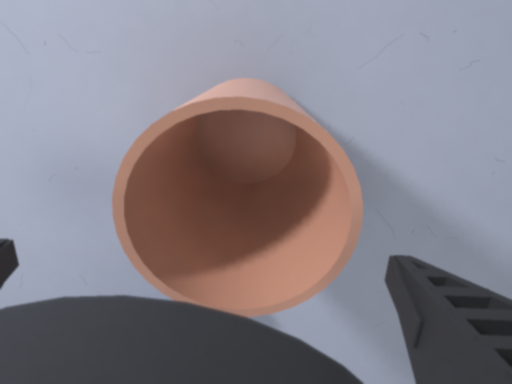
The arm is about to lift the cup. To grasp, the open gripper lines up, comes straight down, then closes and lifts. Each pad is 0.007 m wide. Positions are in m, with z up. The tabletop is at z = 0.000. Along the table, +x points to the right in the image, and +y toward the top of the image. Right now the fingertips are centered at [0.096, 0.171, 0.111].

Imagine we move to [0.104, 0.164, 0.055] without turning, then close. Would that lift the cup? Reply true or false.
true

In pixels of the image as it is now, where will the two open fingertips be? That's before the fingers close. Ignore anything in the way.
[122, 179] and [366, 189]

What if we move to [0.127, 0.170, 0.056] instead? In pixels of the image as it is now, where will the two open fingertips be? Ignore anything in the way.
[185, 165] and [436, 175]

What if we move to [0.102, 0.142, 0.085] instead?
[99, 282] and [372, 294]

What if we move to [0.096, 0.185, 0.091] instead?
[42, 165] and [374, 179]

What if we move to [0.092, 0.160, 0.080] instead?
[61, 226] and [341, 238]
